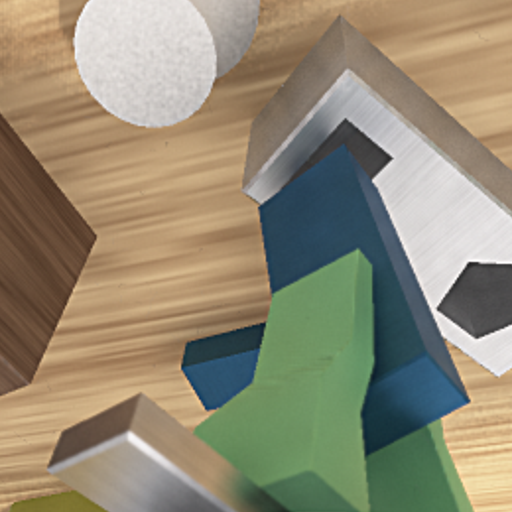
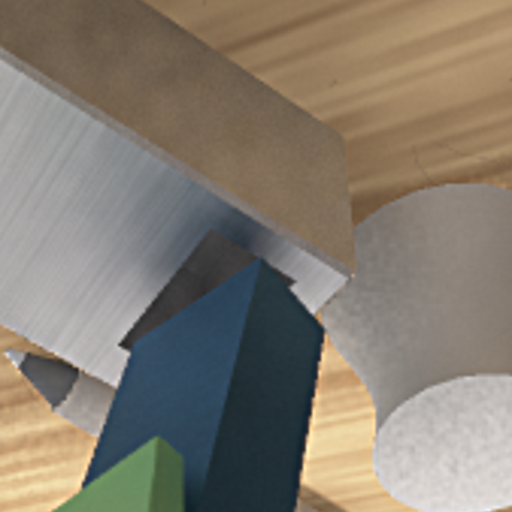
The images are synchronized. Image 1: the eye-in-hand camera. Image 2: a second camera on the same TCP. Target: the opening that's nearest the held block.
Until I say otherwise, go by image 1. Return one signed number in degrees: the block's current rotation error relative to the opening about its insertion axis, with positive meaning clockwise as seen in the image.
13.9

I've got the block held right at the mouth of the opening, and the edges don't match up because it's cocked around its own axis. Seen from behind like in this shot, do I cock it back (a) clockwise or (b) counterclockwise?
b

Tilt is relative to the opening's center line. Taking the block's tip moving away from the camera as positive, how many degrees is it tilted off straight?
-1.9°

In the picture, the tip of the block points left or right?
left

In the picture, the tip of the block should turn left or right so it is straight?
right

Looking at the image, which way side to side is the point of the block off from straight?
Left

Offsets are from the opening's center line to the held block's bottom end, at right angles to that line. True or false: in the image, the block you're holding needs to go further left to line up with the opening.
False

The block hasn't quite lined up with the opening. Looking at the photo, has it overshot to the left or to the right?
It has overshot to the left.

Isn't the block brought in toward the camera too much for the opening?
No

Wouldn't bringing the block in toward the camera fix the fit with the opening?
Yes
